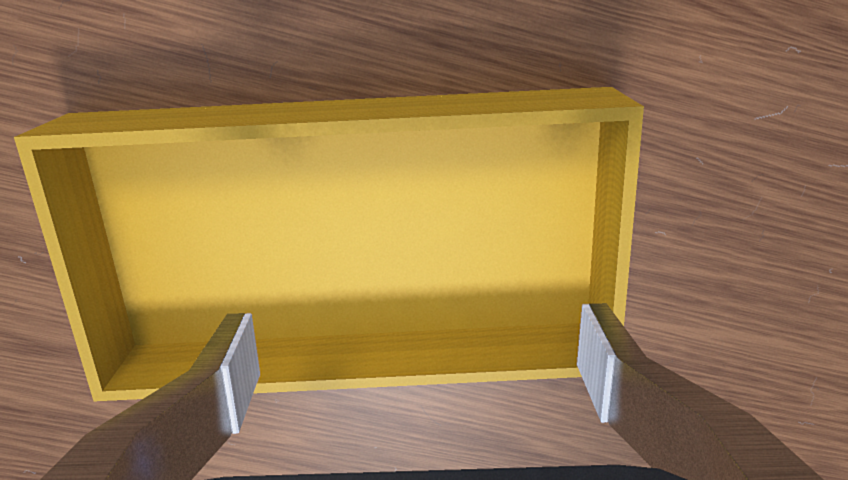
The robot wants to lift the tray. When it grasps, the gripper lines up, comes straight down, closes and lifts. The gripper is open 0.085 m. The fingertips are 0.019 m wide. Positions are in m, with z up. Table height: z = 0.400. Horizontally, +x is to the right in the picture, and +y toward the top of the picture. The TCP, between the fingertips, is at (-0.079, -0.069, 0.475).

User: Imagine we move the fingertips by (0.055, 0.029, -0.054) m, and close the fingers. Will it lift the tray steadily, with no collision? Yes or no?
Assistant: Yes

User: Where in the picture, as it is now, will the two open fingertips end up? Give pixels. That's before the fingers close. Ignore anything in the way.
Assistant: (455, 175) and (716, 168)

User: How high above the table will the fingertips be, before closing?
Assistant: 0.021 m

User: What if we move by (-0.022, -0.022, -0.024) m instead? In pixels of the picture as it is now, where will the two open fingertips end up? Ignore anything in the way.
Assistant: (208, 363) and (483, 355)

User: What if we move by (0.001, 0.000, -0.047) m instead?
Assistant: (289, 266) and (546, 259)

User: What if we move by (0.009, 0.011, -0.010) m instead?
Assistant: (292, 290) and (606, 282)
